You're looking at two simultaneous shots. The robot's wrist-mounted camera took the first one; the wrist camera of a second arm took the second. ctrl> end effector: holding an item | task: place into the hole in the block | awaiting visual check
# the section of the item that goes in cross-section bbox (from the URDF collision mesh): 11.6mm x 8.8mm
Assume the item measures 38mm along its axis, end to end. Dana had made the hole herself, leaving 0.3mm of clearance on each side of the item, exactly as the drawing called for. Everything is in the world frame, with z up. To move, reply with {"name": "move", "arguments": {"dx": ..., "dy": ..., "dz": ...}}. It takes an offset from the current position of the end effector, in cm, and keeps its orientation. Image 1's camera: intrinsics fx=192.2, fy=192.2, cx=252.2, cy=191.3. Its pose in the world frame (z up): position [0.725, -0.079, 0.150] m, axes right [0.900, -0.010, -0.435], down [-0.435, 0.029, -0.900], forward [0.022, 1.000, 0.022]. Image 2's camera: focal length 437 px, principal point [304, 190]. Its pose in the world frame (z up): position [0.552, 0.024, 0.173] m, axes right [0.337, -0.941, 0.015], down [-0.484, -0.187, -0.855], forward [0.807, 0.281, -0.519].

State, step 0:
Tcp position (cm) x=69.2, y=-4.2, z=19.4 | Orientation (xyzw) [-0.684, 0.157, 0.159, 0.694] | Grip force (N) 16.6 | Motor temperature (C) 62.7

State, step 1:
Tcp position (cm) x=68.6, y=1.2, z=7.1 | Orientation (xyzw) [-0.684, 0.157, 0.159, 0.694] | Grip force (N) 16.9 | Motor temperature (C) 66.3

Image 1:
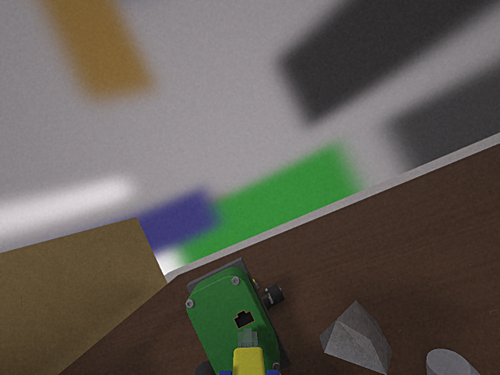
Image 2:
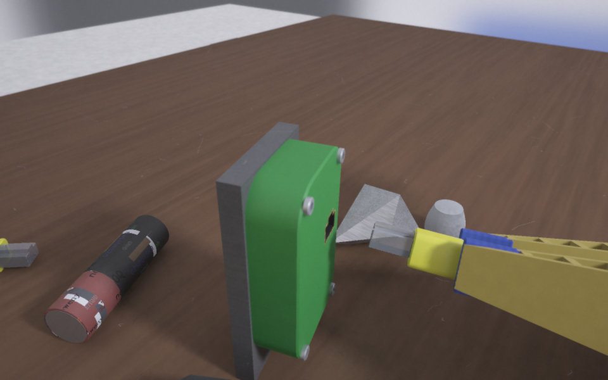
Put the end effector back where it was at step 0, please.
{"name": "move", "arguments": {"dx": 0.6, "dy": -5.4, "dz": 12.3}}
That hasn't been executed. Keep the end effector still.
{"name": "move", "arguments": {"dx": 0.0, "dy": 0.0, "dz": 0.0}}
